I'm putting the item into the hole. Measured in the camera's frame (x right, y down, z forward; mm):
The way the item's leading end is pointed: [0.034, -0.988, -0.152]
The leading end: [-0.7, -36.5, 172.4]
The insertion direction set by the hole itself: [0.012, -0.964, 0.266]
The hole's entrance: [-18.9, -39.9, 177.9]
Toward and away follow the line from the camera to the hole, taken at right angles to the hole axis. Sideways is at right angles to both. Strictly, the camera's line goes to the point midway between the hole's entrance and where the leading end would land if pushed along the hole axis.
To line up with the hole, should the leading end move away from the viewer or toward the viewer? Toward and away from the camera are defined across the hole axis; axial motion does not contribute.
away
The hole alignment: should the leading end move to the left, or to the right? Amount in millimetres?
left, 17.9 mm
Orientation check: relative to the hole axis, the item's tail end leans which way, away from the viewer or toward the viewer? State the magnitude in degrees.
away, 24.2°
